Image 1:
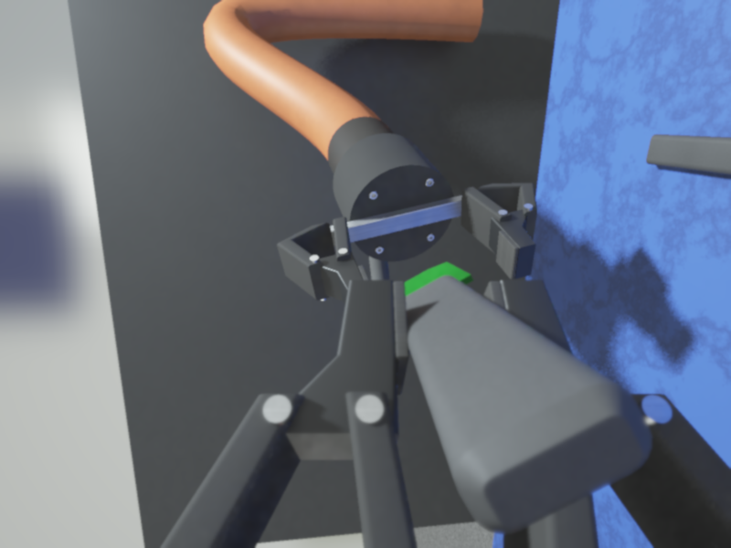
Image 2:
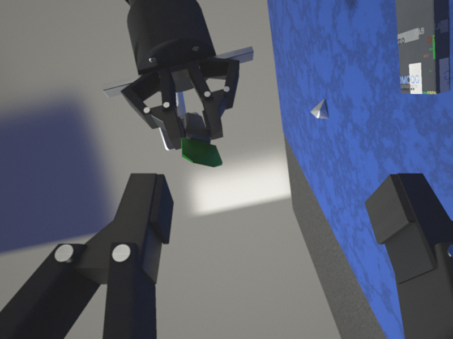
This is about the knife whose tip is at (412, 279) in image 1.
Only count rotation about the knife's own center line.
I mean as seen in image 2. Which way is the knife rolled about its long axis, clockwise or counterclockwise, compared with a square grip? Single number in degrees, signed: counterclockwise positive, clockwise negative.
-30
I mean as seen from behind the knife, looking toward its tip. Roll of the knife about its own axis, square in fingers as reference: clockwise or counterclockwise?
counterclockwise
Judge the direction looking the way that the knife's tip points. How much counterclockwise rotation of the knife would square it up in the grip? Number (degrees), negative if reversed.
-30
